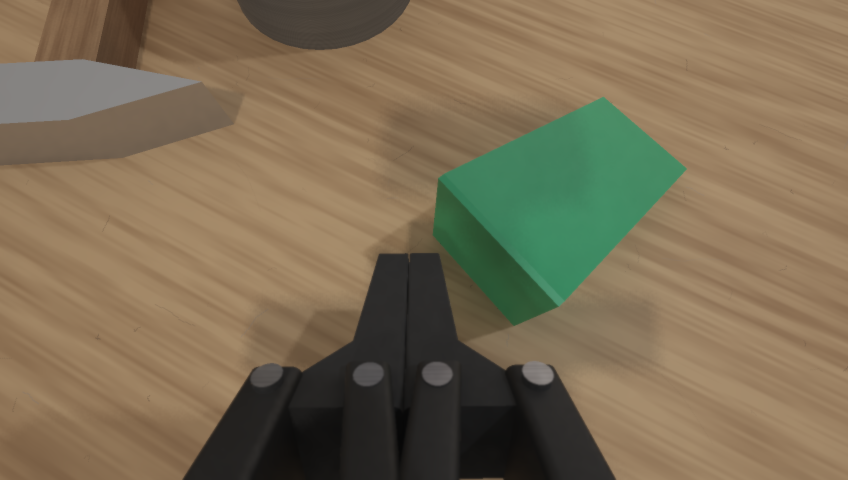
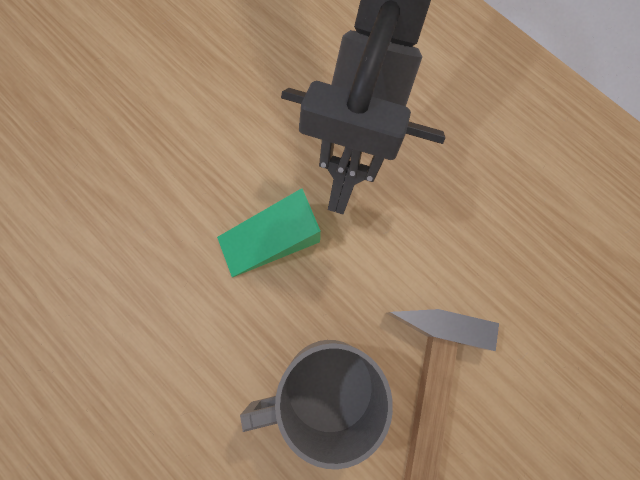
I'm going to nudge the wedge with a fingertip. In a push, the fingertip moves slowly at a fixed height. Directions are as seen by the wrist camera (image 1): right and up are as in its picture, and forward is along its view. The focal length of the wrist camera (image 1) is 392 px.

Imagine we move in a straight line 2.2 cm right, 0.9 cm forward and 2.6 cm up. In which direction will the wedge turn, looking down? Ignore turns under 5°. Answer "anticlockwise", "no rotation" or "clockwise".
clockwise
